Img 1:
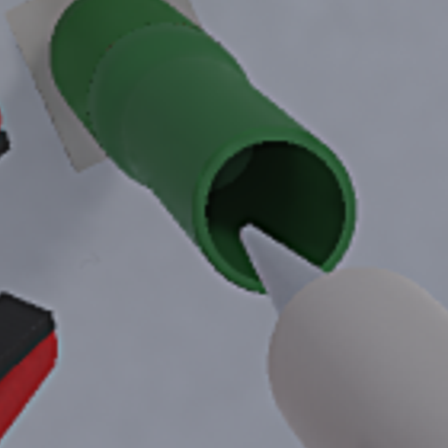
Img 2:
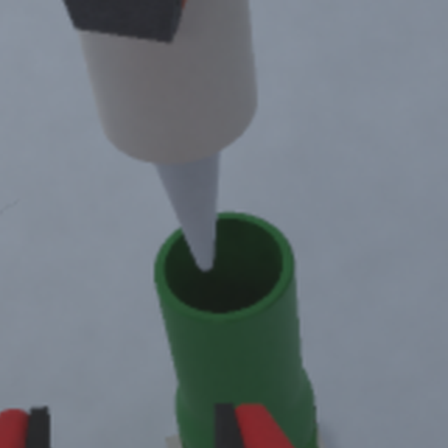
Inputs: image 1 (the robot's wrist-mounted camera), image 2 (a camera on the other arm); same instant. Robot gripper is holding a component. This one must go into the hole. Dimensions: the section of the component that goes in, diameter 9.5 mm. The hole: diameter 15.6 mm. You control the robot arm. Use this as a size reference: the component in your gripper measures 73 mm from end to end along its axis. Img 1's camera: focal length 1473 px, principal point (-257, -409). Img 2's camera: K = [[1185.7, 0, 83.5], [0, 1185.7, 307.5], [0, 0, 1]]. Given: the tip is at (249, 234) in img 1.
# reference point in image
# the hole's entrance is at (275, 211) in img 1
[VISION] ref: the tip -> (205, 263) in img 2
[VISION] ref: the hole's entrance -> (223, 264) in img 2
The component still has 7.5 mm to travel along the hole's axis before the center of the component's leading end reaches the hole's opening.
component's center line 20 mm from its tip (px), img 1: (325, 321)
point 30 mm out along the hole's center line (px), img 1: (402, 338)
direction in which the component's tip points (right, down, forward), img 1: [-0.01, 0.04, 1.00]
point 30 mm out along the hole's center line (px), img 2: (198, 100)
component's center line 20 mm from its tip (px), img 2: (186, 155)
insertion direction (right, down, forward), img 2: [0.19, 0.57, 0.80]
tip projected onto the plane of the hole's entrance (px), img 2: (211, 299)
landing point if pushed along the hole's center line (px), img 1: (224, 208)

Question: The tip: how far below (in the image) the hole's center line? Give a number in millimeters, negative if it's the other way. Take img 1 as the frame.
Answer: -0.4
